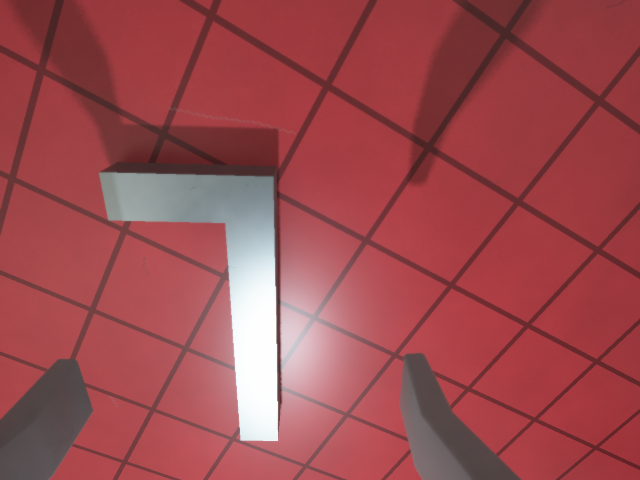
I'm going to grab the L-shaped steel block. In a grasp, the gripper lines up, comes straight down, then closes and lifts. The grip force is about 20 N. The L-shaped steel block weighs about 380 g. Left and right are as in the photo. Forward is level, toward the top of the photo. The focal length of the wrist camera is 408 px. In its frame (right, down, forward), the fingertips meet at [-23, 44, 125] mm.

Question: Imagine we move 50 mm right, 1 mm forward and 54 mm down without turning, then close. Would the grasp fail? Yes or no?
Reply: Yes

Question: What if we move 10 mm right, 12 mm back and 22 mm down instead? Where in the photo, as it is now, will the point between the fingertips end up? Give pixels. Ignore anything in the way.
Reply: [281, 363]
